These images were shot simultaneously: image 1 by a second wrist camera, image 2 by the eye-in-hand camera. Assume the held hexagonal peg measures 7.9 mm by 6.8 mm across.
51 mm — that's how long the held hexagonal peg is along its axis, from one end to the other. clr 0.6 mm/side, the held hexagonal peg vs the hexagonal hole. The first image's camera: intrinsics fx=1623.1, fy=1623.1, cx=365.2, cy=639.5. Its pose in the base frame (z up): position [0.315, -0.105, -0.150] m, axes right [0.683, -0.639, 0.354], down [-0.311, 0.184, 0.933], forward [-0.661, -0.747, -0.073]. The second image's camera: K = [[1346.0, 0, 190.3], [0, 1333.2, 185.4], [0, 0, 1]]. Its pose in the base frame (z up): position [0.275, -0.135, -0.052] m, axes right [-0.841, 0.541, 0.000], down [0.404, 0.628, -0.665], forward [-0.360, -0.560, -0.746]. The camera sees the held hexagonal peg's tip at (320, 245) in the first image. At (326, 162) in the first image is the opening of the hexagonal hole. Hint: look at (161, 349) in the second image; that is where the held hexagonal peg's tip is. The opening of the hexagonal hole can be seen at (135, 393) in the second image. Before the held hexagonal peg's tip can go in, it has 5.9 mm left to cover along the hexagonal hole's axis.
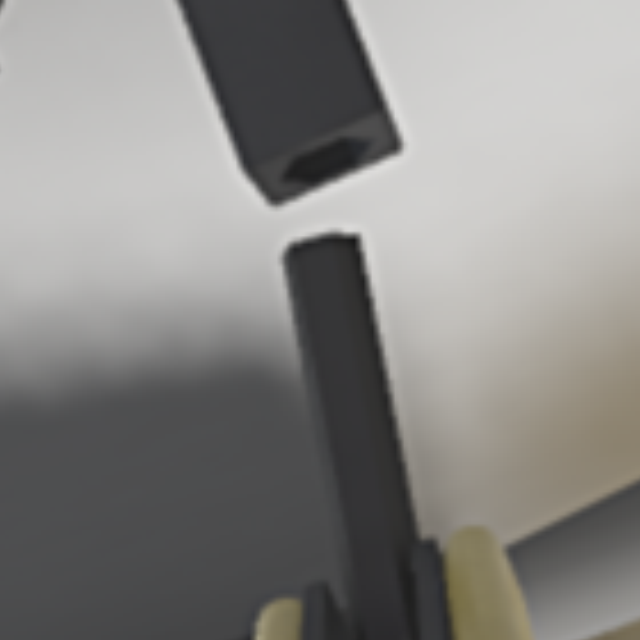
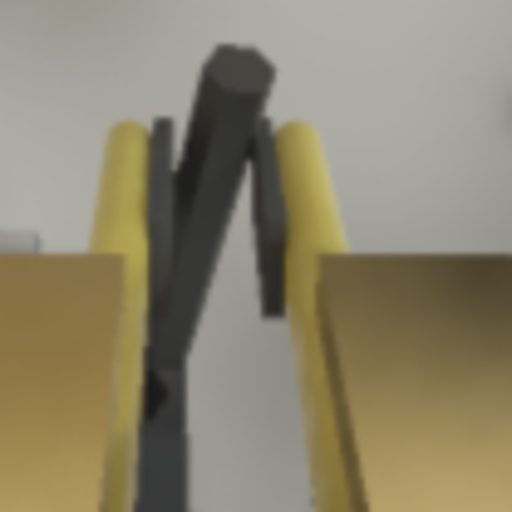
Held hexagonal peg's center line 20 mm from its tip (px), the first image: (361, 456)
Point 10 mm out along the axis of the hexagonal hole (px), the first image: (365, 263)
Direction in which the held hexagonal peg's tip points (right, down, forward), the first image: [-0.19, -0.98, 0.05]
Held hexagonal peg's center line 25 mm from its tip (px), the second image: (195, 229)
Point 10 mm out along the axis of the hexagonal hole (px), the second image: (132, 349)
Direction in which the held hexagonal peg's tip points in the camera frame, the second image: [-0.17, 0.65, 0.74]
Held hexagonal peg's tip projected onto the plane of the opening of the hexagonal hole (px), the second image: (162, 374)
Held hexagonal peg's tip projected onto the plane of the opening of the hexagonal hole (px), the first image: (298, 187)
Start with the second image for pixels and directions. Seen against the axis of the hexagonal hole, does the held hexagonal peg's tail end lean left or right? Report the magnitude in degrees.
10° right
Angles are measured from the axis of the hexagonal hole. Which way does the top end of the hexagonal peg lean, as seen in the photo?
Right
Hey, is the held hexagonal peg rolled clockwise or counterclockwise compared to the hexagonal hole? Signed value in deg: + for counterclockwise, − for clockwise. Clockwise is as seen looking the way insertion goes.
5
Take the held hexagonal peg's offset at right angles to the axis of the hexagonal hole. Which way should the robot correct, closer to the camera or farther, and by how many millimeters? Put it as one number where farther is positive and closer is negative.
-3 mm
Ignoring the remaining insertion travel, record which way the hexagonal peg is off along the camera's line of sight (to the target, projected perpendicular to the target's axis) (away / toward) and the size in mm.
Away, 3 mm
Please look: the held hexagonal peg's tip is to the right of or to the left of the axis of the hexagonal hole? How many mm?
4 mm right
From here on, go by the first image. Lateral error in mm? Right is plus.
-3 mm
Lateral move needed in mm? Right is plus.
3 mm
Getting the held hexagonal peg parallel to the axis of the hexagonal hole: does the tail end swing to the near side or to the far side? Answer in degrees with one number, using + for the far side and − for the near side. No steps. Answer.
-1
